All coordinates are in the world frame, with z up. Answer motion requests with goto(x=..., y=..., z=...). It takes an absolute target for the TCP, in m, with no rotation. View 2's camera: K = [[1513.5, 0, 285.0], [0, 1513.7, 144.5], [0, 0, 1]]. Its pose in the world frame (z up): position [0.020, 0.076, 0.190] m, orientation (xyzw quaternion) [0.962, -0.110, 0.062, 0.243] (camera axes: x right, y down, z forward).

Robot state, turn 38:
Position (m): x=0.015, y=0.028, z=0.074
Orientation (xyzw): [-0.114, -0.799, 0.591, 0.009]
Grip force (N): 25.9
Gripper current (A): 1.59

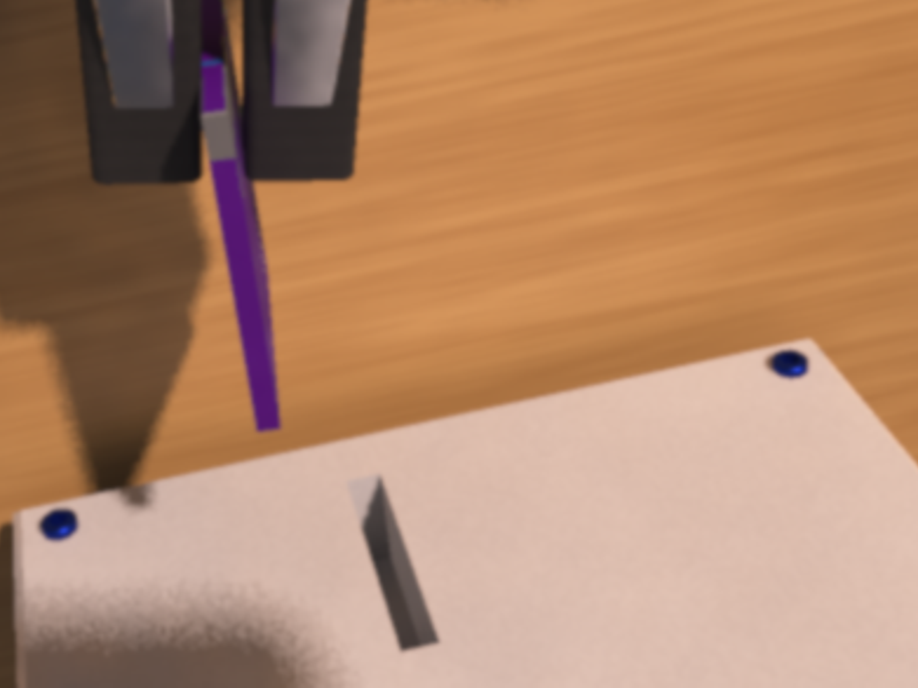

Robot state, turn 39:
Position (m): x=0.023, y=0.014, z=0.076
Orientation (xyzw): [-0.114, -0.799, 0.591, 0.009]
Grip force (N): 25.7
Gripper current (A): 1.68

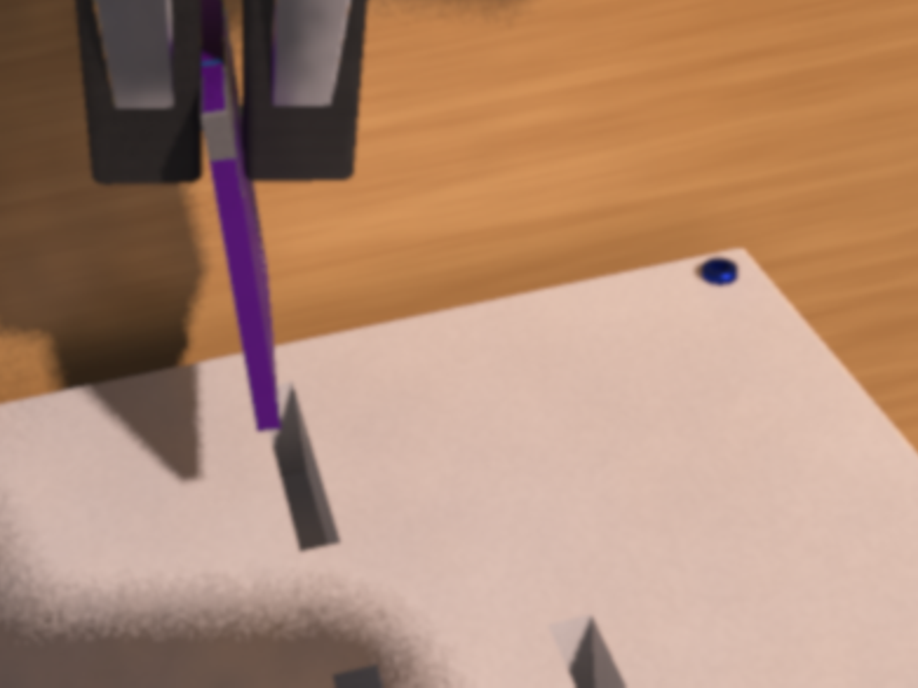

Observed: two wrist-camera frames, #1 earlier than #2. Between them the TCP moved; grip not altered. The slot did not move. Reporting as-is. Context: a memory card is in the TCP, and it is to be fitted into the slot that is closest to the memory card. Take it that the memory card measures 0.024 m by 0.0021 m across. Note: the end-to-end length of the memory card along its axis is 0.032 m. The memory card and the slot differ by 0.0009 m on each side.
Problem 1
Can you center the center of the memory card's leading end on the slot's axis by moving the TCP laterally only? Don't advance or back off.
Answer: goto(x=0.025, y=0.014, z=0.071)
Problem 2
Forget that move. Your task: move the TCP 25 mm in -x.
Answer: goto(x=-0.002, y=0.014, z=0.076)
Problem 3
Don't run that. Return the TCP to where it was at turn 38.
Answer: goto(x=0.015, y=0.028, z=0.074)
